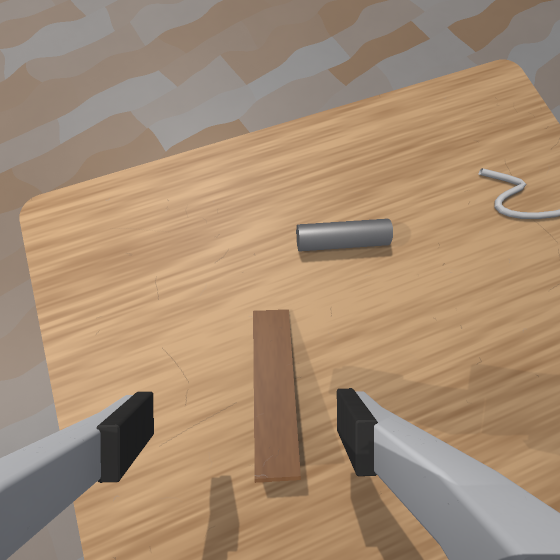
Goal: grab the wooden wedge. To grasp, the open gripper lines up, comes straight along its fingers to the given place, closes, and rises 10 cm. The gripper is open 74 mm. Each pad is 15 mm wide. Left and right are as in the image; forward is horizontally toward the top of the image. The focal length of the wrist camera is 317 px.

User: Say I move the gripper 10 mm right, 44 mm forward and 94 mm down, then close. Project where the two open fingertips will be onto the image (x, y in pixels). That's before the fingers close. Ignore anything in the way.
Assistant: (220, 327) and (322, 326)

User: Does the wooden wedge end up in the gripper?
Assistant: Yes.

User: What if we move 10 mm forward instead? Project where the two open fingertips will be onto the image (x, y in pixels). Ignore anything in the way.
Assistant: (156, 387) and (335, 385)

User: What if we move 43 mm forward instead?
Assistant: (163, 308) and (332, 307)

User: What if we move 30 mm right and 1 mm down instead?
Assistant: (228, 412) and (407, 409)

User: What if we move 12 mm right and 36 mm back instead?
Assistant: (178, 514) and (372, 509)

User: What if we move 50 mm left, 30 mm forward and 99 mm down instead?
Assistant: (136, 347) and (239, 346)

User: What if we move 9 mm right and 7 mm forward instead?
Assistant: (177, 393) and (356, 390)
